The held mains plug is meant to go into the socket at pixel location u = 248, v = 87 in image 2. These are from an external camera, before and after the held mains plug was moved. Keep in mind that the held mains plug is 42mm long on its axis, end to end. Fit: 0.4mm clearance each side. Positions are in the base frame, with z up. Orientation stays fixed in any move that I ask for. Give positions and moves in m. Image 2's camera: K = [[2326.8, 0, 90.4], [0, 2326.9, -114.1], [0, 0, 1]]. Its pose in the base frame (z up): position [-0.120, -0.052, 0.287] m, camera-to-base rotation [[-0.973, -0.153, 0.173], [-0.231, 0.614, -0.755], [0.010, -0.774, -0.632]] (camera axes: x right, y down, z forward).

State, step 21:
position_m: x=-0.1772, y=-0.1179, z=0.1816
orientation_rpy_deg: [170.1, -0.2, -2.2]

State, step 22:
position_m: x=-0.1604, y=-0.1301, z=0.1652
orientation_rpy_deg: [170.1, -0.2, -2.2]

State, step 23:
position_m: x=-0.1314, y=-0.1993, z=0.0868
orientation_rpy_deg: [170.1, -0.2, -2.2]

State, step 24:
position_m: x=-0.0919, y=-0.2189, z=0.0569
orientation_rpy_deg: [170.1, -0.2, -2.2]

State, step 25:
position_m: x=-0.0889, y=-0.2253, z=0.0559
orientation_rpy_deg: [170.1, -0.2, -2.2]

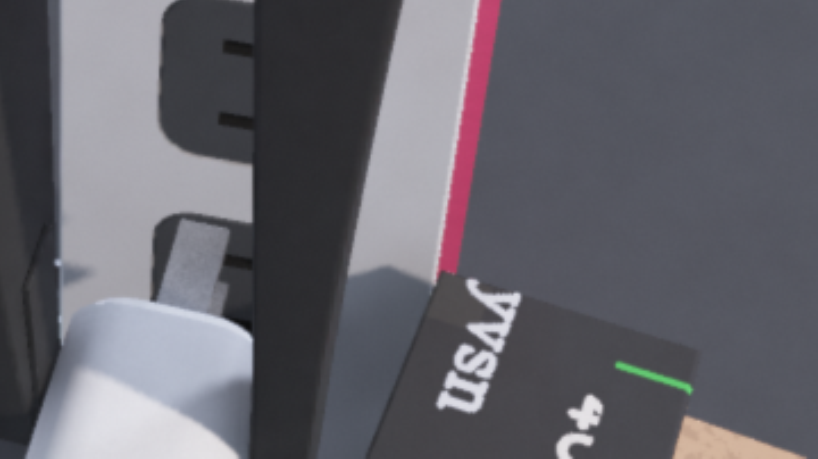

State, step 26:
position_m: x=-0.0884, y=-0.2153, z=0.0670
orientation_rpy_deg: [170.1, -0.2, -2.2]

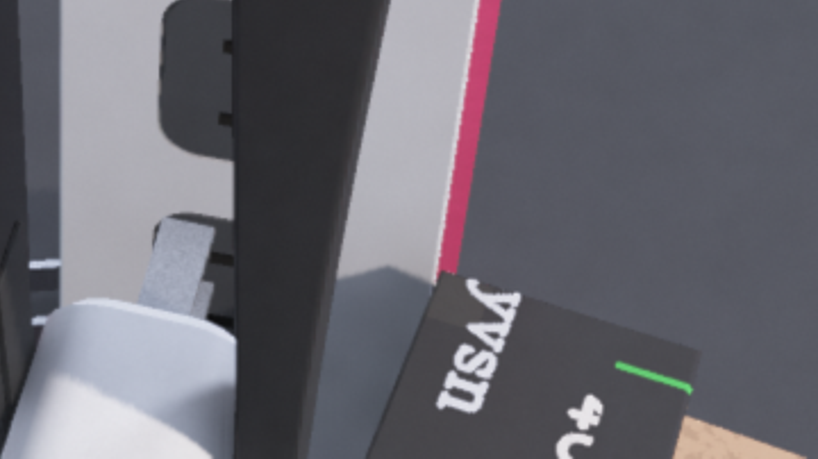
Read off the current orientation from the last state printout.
[170.1, -0.2, -2.2]
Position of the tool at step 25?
x=-0.0889, y=-0.2253, z=0.0559
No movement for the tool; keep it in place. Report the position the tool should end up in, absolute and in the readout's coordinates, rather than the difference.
x=-0.0884, y=-0.2153, z=0.0670
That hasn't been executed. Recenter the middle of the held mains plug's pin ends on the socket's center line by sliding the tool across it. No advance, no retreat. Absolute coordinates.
x=-0.0912, y=-0.2153, z=0.0740
